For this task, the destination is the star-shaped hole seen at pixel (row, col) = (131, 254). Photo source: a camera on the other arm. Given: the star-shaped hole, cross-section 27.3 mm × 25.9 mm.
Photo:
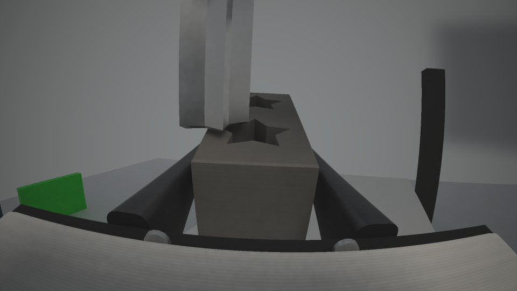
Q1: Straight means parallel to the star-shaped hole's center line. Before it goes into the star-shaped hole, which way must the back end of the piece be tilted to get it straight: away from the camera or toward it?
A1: The back end must be tilted 6° toward the camera.
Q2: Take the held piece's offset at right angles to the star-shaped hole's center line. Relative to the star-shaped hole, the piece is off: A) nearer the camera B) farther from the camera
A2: B
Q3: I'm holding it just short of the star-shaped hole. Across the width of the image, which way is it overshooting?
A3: To the left.
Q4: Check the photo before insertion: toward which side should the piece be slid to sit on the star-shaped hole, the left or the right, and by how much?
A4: The right, 15.1 mm
